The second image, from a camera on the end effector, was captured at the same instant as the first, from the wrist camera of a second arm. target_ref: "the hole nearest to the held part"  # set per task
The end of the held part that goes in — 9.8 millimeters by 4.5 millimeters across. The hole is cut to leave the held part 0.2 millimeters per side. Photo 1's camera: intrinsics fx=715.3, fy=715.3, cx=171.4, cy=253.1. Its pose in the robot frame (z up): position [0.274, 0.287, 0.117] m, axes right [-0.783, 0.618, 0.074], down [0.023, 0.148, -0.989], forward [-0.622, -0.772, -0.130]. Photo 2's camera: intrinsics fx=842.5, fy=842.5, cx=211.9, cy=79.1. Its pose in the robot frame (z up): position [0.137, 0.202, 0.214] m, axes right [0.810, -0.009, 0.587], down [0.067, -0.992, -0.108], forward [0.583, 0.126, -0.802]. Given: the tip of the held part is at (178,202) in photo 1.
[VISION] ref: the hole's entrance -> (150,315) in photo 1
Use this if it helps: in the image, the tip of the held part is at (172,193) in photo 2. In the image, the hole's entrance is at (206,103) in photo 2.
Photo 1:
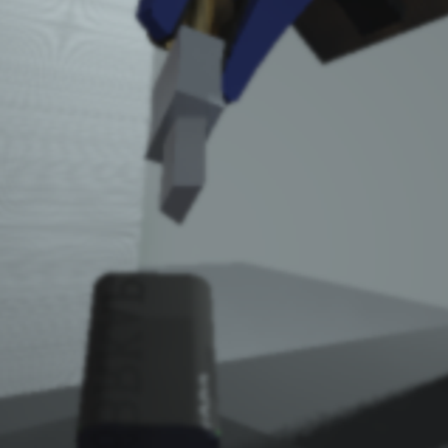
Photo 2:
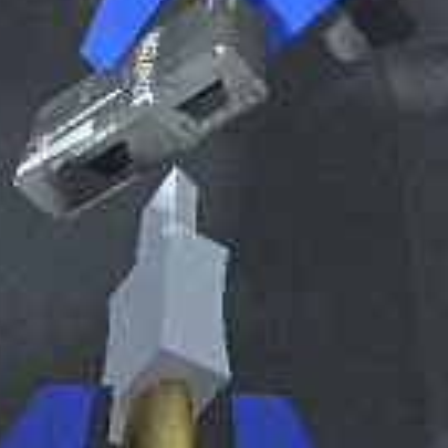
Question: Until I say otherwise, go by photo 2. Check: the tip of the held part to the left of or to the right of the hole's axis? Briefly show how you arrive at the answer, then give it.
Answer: Tip at (172,193), hole at (206,103)
Gap along the axis ≈ 25.0 mm
Pushed straight in, it lands at (185,92)
Its miss has a component of 21.4 px left
Scale that way ≈ 5.87 px/mm
Offset = 21.4 / 5.87 = 3.6 mm
=> left
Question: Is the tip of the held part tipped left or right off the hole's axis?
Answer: left
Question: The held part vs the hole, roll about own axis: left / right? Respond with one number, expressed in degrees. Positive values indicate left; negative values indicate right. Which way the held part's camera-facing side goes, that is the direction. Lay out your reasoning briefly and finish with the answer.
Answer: Across its tip, its midline runs from (159,187) to (186,200)
Matched to the hole, that would run from (162,184) to (182,203)
So it's rolled about 19° left
=> +19
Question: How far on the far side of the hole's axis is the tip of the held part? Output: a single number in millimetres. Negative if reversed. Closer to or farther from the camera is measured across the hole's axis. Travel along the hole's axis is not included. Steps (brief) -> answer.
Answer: Photo 2: tip at (172,193), hole at (206,103)
Photo 1: tip at (178,202), hole at (150,315)
Let g be the gap along the axis, d the offset away from photo 2's camera, and s the offset to the right in photo 2
s ≈ -3.6 mm
In photo 2 it looks 13.5 mm out along the axis: 0.6 g + 0.8 d + 0.02 s = 13.5
In photo 1 it looks 17.4 mm out along the axis: 0.73 g - 0.48 d + 0.49 s = 17.4
Solving: g = 25.1 mm, d = -1.8 mm
=> -1.8
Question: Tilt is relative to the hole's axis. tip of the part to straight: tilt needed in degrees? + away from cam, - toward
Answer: -6°
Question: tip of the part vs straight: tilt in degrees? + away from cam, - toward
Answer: +6°
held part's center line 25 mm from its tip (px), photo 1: (184,105)
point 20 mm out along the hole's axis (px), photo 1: (153,215)
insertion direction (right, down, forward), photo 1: [0.00, 0.67, -0.74]
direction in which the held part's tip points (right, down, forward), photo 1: [-0.05, 0.74, -0.68]
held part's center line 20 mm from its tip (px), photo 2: (166,292)
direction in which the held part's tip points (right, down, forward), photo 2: [0.00, -0.50, 0.87]
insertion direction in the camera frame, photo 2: [0.05, -0.58, 0.82]
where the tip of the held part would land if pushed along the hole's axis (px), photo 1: (180,323)
